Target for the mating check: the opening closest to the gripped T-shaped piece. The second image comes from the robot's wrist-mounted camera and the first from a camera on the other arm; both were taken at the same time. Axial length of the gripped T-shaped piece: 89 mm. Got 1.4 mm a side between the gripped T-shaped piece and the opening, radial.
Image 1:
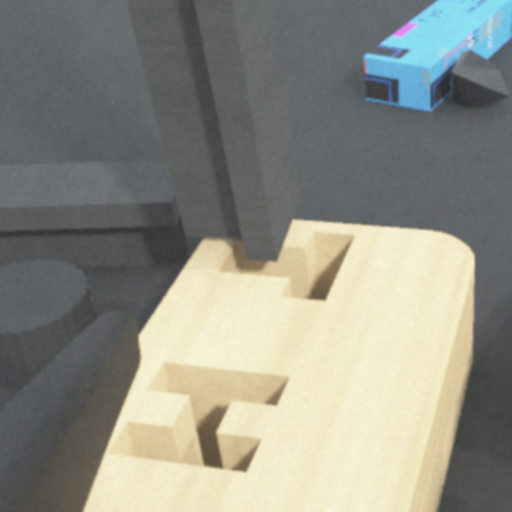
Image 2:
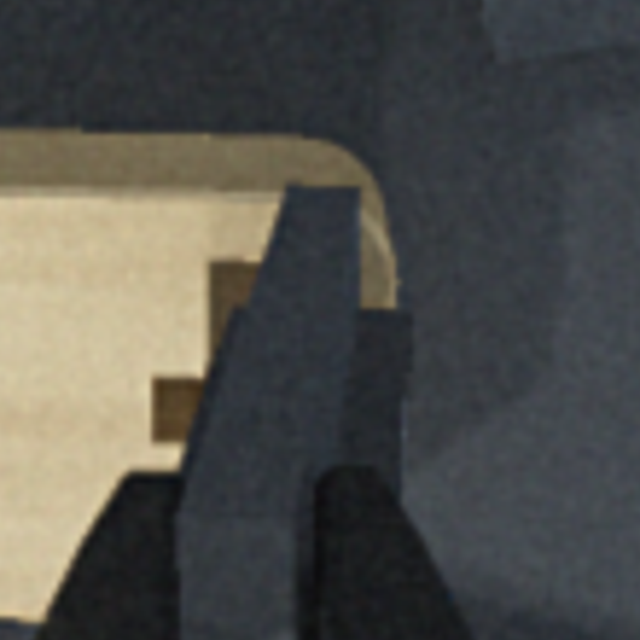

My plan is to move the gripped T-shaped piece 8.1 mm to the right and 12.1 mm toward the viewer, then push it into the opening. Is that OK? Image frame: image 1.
No. Tilt the gripped T-shaped piece's rear end 2.2 deg to the right and 6.2 deg away from the viewer, pivoting on its tip. Twist it 2.4 deg clockwise, as seen from its rear end. Then make that move, and guide it straight in.

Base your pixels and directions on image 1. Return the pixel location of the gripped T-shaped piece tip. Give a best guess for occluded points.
[240, 226]

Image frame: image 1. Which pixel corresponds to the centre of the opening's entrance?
[283, 261]

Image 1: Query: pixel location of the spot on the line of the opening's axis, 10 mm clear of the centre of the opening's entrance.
[278, 220]

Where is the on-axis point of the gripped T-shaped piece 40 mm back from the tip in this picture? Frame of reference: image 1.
[206, 57]

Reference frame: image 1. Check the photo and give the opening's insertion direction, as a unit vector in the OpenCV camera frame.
[0.05, 0.79, 0.61]

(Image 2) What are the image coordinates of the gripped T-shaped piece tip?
[323, 272]

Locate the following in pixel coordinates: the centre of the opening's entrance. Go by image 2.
[252, 355]

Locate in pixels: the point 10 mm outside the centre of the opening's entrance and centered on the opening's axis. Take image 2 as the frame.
[252, 386]

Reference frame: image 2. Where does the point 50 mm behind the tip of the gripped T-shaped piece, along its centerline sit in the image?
[284, 441]

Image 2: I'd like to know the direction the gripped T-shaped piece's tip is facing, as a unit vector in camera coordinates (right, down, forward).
[0.12, -0.45, 0.89]

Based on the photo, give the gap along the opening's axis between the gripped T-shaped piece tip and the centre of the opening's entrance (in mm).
2.6 mm

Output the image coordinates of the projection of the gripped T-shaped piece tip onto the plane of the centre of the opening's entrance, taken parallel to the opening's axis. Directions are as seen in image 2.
[322, 265]

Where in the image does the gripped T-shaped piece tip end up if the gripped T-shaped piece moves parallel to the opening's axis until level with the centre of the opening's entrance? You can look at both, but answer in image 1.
[241, 236]
